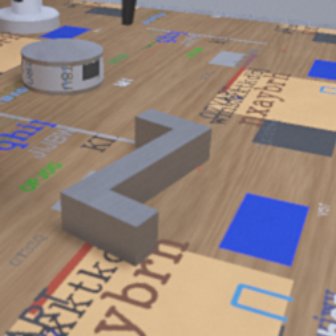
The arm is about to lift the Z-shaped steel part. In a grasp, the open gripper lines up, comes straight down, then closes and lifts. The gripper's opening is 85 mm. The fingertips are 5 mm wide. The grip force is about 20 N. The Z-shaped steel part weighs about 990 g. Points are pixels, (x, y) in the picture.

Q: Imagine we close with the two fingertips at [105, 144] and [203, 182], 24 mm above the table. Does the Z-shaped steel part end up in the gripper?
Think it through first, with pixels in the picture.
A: Way in: clear.
The fingers overlap it by 4 mm from their tips.
Width at the pads: 20 mm
Once gripped, the pads press on it head-on.
Weight: about 990 g
Center of mass: [144, 173], 2 mm horizontally from the middle of where it's gripped
The pads can hold that.
Answer: Yes
